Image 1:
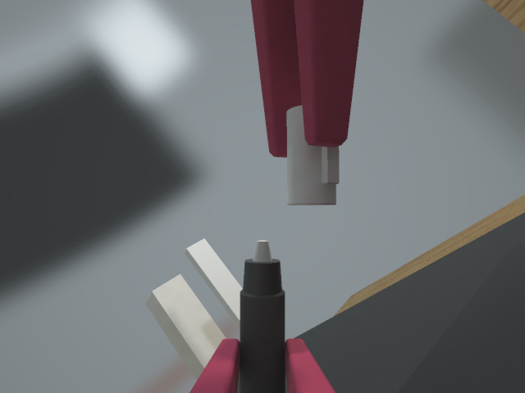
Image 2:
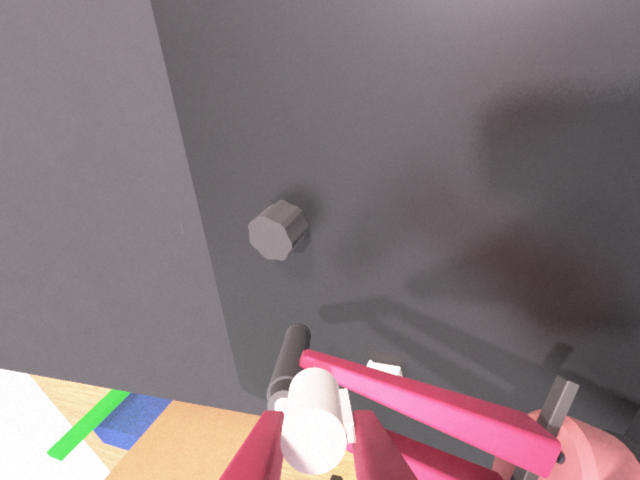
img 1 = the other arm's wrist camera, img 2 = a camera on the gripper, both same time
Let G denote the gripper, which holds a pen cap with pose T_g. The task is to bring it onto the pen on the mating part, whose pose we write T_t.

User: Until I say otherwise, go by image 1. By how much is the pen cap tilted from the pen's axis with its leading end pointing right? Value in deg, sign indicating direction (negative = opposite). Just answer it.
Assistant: 0
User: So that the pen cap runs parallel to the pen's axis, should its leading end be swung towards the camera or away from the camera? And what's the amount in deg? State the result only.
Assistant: 0 degrees
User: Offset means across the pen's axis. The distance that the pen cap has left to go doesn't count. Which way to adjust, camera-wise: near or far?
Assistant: Far.
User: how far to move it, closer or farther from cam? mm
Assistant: farther, 4.0 mm
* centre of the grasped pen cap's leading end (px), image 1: (311, 204)
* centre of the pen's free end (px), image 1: (262, 240)
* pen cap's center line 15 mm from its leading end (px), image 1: (311, 158)
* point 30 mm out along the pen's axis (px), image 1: (262, 152)
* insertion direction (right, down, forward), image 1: [0.00, 1.00, -0.04]
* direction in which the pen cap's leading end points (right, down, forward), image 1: [0.00, 1.00, -0.04]
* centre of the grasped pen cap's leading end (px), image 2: (314, 392)
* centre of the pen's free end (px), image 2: (282, 415)
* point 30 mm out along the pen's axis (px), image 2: (272, 464)
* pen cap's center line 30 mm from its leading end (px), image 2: (313, 440)
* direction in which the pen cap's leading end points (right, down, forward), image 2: [0.00, -0.01, 1.00]
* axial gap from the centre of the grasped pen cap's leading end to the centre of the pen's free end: 12.1 mm
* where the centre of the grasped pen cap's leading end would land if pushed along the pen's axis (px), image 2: (314, 378)
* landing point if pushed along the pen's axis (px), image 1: (311, 242)
